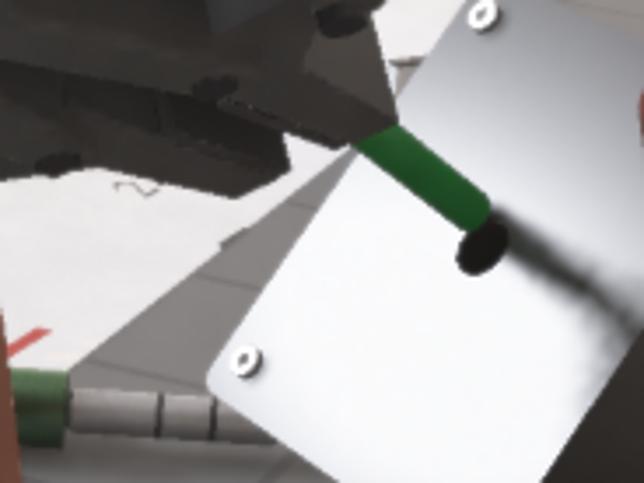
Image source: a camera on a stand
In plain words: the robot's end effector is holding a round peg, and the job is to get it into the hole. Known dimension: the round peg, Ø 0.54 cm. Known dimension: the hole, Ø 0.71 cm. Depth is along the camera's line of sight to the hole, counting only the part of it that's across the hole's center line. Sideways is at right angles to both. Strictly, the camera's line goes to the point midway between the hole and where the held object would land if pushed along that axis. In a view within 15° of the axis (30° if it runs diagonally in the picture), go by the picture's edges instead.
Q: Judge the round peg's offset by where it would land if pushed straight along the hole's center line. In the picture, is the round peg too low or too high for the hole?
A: It's too high in the picture.
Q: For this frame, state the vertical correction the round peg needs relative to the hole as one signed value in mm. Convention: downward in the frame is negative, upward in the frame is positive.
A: -2.6 mm
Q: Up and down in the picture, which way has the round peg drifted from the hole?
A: Up
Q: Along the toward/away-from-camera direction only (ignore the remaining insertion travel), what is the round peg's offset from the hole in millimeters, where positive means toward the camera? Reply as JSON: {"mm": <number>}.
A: {"mm": -3.5}
